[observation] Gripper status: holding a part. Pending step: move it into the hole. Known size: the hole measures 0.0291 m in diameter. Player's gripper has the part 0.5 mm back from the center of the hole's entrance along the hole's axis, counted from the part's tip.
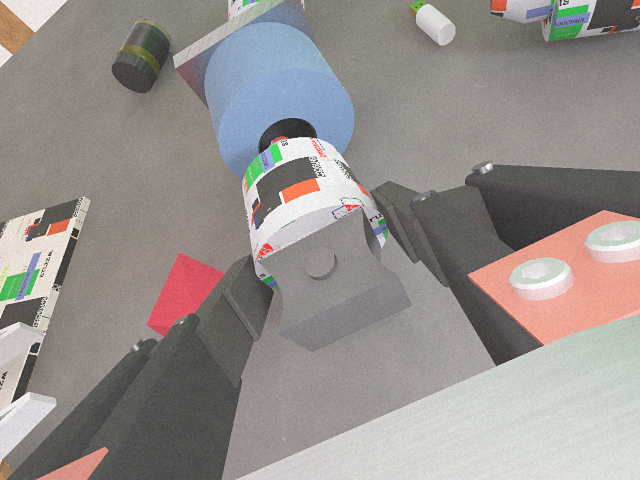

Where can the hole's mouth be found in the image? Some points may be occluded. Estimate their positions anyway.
[288, 144]
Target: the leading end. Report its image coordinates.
[280, 146]
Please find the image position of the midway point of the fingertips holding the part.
[319, 243]
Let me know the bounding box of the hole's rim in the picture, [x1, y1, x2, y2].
[260, 119, 315, 166]
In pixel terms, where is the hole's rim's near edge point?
[279, 122]
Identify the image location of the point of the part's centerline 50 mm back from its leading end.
[310, 219]
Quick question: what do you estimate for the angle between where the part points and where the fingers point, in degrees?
41.9°
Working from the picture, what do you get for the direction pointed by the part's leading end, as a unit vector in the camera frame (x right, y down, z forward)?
[-0.31, -0.77, 0.56]
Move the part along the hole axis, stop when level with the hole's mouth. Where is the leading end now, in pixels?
[280, 146]
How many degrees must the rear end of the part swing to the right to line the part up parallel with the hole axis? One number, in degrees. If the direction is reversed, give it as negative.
0.3
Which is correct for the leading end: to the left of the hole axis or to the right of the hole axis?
left
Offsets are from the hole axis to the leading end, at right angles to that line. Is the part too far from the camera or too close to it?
Too close to the camera, by 1.2 mm.
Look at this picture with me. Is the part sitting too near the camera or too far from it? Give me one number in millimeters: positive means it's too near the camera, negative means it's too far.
+1.2 mm
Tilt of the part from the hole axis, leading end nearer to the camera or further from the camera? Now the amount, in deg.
further, 0.3°
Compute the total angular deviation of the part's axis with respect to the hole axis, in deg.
0.4°
